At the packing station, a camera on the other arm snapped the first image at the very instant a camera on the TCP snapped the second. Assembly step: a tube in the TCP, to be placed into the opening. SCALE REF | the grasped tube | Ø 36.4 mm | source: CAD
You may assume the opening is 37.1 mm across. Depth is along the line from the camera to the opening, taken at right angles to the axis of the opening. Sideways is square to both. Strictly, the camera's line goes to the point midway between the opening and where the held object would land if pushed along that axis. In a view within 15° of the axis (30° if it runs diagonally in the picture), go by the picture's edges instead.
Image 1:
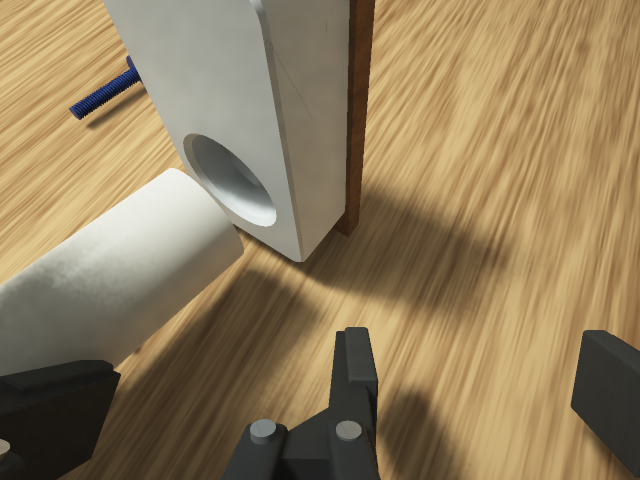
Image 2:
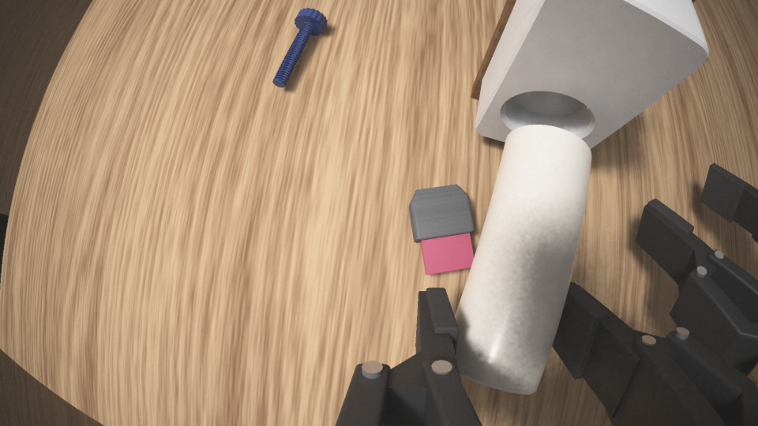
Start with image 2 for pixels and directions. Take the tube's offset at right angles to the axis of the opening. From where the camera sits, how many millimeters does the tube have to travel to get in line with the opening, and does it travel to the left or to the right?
1.4 mm, to the left
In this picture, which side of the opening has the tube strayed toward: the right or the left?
It has strayed toward the right.
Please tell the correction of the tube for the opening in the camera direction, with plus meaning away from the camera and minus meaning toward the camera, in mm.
-1.2 mm
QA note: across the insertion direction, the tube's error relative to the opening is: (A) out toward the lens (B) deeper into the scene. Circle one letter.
B
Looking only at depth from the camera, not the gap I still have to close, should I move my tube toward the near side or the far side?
Toward the near side.
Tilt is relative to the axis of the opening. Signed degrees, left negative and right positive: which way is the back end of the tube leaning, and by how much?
-4°
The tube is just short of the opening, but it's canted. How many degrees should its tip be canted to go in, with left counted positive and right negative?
+4°
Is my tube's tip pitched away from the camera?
Yes.
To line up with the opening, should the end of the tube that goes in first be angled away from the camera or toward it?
toward
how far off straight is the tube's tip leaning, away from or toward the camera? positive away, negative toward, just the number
+5°
